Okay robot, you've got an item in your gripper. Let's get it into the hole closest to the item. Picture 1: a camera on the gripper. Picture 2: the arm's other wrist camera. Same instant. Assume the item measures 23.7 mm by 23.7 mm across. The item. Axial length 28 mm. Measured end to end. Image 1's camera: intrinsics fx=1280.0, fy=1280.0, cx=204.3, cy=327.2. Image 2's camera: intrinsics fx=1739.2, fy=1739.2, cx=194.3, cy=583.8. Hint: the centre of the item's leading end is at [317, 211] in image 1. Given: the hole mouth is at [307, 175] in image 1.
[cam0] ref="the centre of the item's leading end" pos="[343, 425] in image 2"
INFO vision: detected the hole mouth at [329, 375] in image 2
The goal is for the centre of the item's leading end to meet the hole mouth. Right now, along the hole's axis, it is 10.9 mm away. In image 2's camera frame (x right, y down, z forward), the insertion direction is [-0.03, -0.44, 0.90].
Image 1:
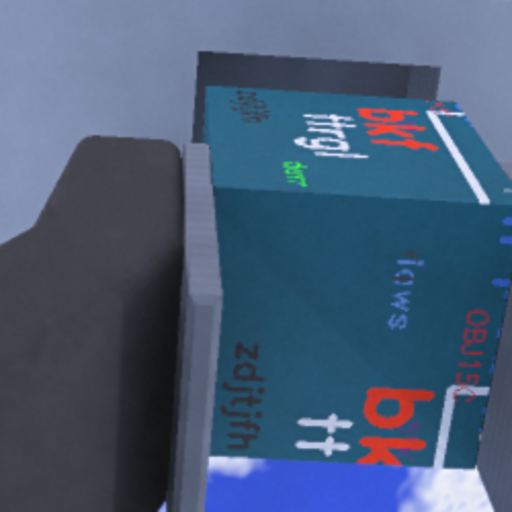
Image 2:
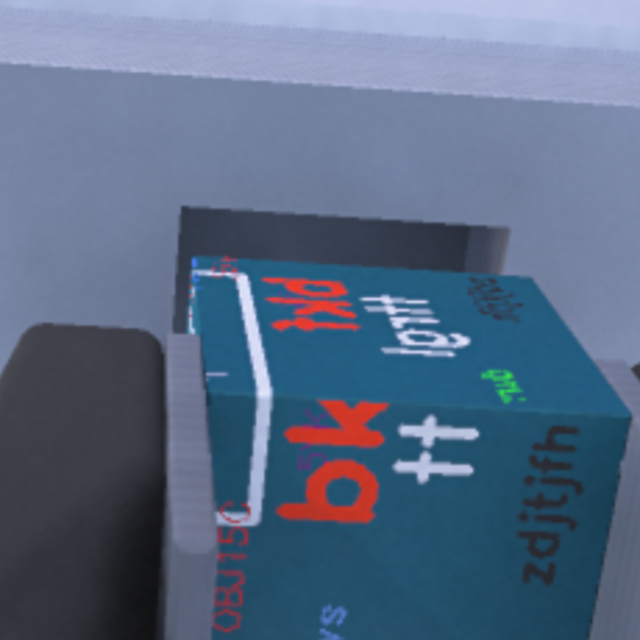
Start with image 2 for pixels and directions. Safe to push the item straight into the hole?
Yes. It's lined up and straight, so slide it straight in.
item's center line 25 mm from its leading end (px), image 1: [347, 321]
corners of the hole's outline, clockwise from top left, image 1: [198, 50], [441, 66], [407, 288], [182, 276]
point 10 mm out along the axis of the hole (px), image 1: [316, 208]
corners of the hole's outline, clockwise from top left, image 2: [180, 206], [511, 227], [465, 529], [159, 512]
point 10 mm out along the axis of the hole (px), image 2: [342, 420]
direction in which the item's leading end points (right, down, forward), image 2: [-0.03, -0.44, 0.90]
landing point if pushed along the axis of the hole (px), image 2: [329, 376]
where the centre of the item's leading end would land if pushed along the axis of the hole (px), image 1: [307, 174]
